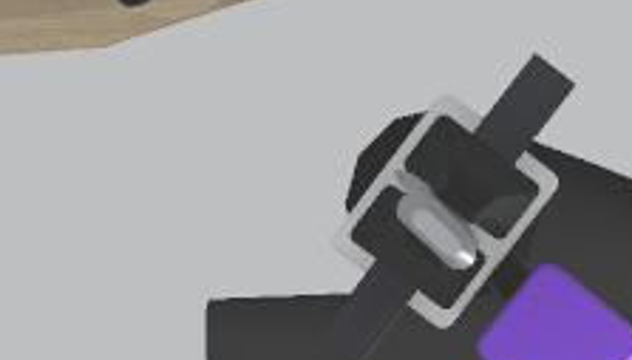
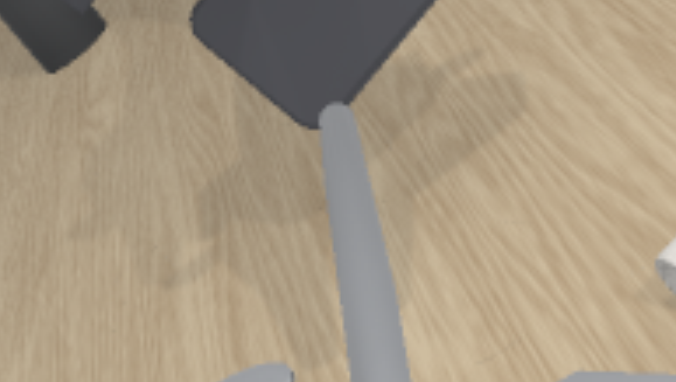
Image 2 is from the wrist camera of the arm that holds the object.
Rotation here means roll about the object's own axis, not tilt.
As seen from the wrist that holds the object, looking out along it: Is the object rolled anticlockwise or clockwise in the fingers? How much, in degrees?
anticlockwise, 6 deg
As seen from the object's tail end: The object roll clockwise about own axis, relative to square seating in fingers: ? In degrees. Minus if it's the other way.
-6
